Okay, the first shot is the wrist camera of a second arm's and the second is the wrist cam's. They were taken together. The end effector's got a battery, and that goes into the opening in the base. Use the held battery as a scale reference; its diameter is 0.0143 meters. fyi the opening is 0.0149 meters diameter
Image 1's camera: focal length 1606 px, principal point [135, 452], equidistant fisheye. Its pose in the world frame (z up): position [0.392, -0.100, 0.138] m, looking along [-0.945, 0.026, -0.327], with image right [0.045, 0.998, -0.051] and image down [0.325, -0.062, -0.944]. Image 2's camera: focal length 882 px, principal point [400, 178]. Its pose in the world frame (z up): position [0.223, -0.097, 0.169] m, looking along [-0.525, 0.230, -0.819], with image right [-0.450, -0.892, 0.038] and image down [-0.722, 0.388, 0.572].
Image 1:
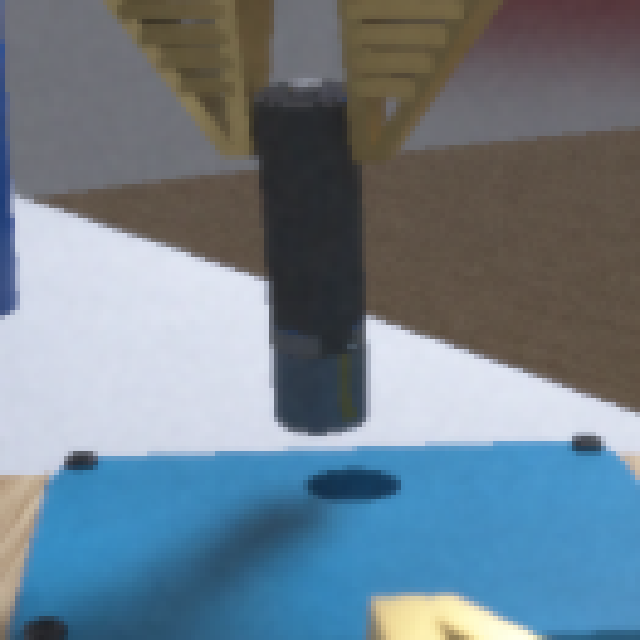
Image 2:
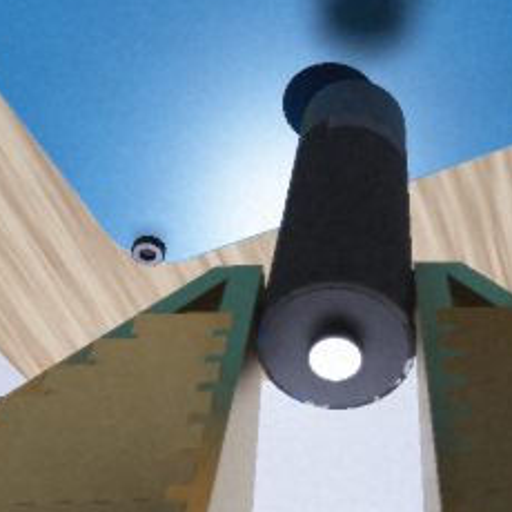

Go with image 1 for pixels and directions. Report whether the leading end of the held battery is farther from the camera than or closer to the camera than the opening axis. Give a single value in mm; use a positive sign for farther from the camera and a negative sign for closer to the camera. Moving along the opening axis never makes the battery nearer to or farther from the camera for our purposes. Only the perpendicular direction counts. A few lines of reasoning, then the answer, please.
Image 1: leading end at [322, 415], opening at [353, 485]
Image 2: leading end at [354, 126], opening at [331, 105]
Let g be the gap along the axis, d the offset away from image 1's camera, and s the offset to the right in image 1
s ≈ -4.6 mm
In image 1 it looks 10.4 mm out along the axis: 0.94 g + 0.35 d = 10.4
In image 2 it looks 2.7 mm out along the axis: 0.5 g + 0.8 d + 0.33 s = 2.7
Solving: g = 11.9 mm, d = -2.1 mm
Answer: -2.1
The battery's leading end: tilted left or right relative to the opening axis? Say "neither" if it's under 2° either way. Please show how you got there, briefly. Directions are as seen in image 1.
Leading end at [322, 415]
50 mm back along its center line: [305, 91]
If it were straight, that would be at [314, 81]
The difference has a component of 8.3 px left
At about 7.18 px/mm, that's 8.3 / 7.18 = 1.2 mm
Its tail end leans asin(1.2 / 50) = 1° that way, so its leading end points right
Answer: neither
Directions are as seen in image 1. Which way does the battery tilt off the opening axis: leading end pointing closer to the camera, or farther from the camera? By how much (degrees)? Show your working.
If it were straight, the battery would be seen about 72° from end-on
It's seen about 64° from end-on
Its tail end leans 72 - 64 = 8° closer to the camera, so its leading end points farther from the camera
Answer: 8° farther
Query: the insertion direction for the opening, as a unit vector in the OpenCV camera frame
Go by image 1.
[0.05, 0.94, 0.33]
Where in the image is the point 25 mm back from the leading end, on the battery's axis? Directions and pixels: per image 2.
[347, 213]
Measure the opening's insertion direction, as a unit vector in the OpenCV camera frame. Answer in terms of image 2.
[-0.04, -0.57, 0.82]
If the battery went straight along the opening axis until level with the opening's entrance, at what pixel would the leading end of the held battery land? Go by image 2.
[354, 84]
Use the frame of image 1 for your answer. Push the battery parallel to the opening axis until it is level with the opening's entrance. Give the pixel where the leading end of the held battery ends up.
[323, 490]
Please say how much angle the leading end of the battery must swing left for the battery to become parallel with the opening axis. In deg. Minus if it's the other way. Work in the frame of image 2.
2
